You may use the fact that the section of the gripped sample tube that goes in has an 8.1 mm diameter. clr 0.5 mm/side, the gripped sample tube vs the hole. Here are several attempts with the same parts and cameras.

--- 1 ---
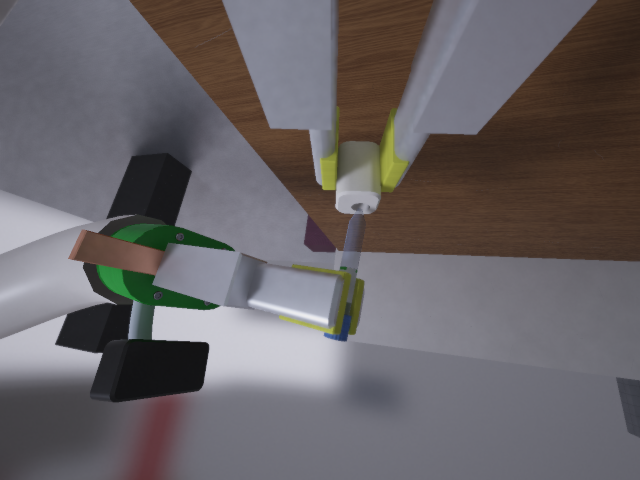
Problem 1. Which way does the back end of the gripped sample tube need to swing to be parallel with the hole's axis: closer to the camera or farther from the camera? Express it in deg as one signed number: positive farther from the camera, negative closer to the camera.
-4

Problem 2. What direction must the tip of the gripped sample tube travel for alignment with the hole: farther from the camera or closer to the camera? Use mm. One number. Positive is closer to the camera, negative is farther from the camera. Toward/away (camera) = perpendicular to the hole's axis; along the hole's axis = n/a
-0.3

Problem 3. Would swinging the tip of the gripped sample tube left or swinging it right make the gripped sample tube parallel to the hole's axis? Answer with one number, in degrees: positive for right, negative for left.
-10

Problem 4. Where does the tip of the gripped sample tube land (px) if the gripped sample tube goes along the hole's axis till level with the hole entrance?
x=360, y=207

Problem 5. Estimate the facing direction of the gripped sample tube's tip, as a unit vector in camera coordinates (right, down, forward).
[0.21, -0.94, 0.25]

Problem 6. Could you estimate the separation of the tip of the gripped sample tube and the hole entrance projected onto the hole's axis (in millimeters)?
1.1

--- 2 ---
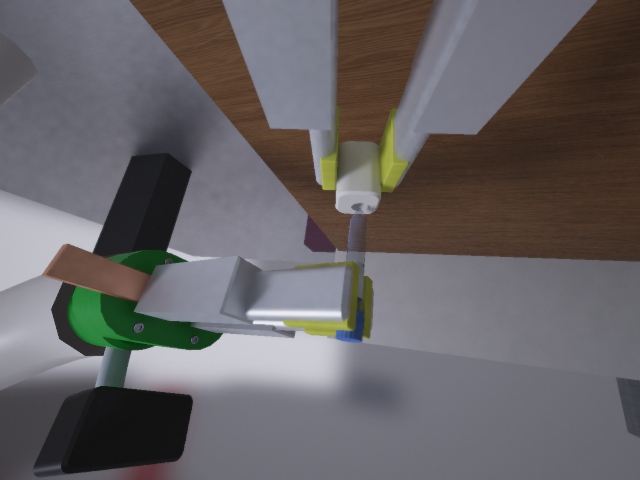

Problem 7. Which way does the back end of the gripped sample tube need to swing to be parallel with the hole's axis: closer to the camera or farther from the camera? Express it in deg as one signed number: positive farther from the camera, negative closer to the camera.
+10

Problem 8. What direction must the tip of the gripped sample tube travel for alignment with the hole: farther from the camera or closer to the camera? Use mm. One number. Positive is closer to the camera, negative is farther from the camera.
+0.1

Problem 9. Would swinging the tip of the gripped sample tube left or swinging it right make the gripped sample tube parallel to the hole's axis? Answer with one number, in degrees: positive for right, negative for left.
-4

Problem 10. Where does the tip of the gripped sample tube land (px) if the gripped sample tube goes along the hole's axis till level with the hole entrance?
x=359, y=207

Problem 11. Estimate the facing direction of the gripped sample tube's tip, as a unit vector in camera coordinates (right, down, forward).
[0.13, -0.86, 0.49]

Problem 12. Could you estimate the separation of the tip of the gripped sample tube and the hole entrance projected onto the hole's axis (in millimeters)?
0.9

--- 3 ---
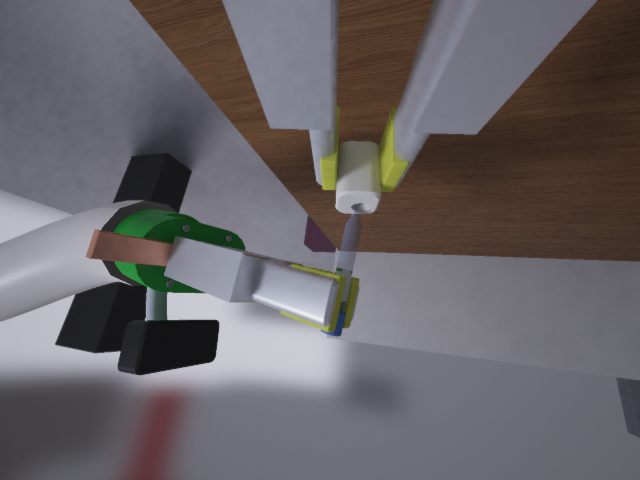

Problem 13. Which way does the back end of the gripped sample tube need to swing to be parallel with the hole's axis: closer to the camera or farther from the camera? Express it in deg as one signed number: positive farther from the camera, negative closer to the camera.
-11

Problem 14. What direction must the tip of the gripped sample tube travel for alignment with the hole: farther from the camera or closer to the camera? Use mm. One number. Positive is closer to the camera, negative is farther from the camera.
+3.6

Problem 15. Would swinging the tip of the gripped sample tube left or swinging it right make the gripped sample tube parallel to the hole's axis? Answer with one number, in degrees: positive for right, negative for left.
-11

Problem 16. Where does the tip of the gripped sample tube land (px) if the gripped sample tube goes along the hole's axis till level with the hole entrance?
x=357, y=210

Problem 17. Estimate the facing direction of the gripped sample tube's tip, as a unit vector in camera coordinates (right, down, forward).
[0.22, -0.97, 0.12]

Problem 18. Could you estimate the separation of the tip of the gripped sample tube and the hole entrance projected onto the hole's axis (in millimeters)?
0.4

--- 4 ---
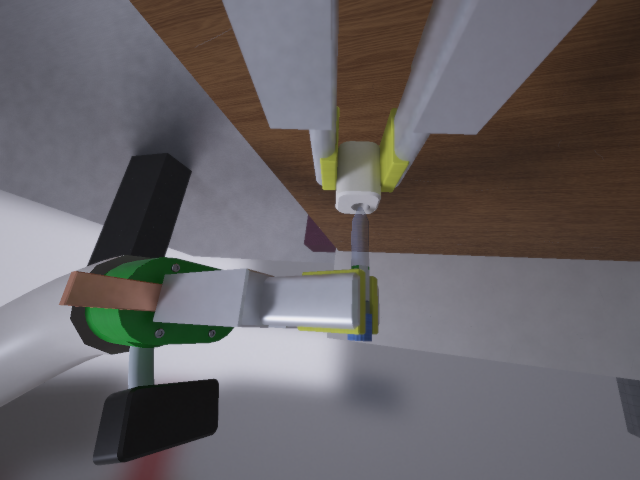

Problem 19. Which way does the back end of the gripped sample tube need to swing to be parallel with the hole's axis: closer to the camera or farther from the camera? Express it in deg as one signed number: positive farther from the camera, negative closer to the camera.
0

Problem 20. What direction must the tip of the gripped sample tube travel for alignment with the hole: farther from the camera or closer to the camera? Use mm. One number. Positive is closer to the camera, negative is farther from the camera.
0.0

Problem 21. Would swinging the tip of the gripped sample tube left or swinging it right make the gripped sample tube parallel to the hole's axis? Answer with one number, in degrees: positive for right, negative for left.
0

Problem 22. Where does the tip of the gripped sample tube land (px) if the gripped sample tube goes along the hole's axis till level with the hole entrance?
x=360, y=207

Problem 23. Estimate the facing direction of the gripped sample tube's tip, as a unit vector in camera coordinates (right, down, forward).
[0.05, -0.94, 0.34]

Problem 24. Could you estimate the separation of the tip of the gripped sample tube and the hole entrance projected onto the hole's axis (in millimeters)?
0.2

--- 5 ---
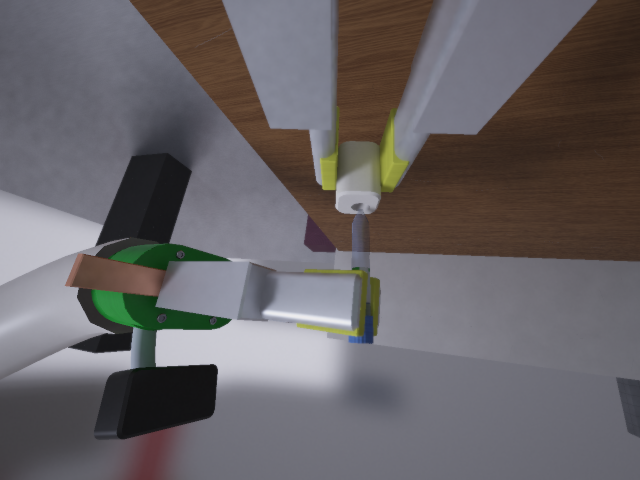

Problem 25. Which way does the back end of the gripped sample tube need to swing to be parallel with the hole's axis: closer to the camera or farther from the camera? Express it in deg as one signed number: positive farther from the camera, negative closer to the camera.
+1

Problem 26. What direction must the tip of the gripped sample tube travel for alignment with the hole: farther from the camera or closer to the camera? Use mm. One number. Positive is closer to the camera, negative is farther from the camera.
+0.5

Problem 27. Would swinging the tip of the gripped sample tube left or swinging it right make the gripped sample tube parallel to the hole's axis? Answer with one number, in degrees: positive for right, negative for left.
0

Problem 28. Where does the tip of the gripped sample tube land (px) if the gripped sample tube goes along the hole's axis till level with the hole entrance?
x=360, y=207

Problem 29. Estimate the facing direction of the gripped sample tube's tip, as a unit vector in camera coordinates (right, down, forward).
[0.04, -0.93, 0.36]

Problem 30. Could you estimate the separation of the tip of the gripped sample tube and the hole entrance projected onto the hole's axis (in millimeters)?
1.0

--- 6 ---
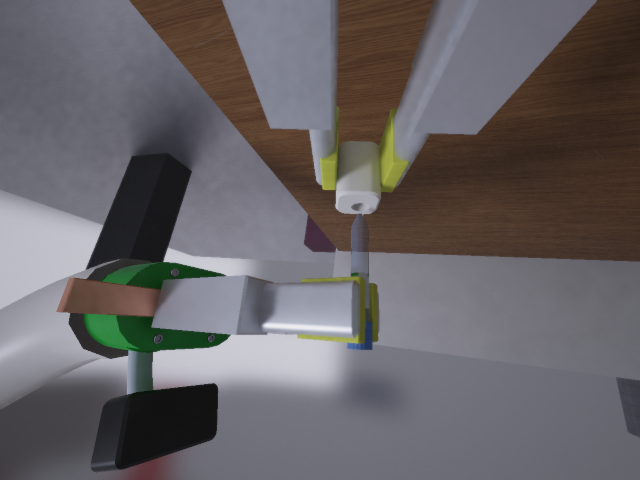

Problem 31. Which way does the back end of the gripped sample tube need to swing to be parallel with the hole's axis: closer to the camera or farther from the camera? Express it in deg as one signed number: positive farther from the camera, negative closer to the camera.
0

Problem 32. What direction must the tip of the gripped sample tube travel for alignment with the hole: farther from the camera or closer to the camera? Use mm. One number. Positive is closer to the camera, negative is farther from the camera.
+0.1

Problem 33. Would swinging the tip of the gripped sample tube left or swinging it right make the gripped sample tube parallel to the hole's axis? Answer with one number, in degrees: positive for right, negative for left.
0

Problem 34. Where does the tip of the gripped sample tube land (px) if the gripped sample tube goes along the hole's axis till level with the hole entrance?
x=359, y=207

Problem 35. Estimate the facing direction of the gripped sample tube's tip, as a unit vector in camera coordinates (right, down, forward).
[0.04, -0.94, 0.34]

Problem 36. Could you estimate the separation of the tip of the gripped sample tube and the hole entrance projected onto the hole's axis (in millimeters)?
3.3

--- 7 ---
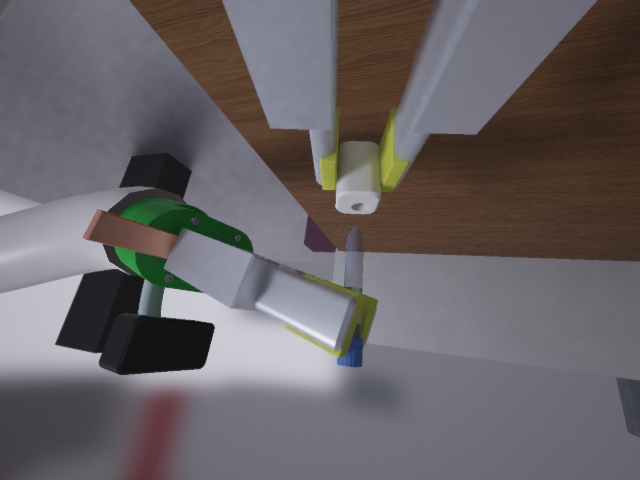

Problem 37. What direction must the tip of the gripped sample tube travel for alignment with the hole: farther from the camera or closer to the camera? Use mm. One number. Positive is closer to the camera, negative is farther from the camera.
+0.7

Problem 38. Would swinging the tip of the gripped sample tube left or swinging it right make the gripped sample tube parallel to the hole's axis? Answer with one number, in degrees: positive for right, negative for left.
-2

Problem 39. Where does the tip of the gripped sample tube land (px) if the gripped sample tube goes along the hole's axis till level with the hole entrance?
x=356, y=207

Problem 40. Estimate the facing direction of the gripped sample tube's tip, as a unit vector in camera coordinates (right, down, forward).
[0.08, -0.94, 0.33]

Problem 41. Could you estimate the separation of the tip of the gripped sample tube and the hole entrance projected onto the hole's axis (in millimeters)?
9.5

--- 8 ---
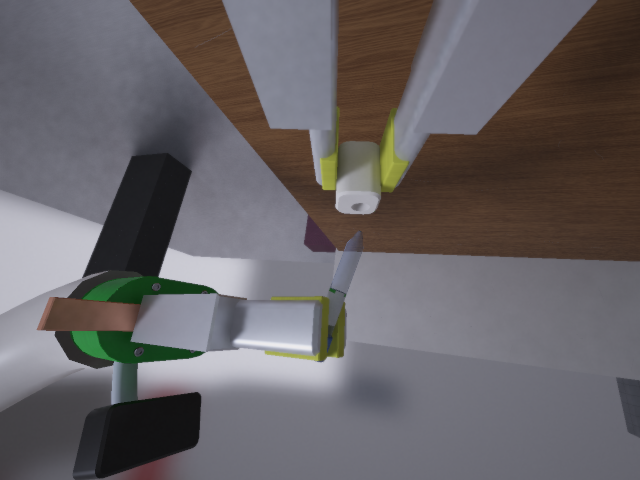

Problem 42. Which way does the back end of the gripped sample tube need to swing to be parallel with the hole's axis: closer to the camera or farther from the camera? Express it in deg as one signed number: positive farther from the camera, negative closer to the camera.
-9

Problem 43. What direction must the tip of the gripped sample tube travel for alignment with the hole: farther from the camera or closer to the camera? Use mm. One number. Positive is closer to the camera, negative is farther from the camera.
+0.3

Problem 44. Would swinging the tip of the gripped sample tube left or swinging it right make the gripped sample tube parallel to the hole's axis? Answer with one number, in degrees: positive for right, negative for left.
-20

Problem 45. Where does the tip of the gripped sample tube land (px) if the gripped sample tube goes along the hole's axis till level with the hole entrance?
x=360, y=207

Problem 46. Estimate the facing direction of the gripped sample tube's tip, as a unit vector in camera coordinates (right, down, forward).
[0.36, -0.92, 0.13]

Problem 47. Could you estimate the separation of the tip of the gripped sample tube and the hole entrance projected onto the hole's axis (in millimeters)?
12.4
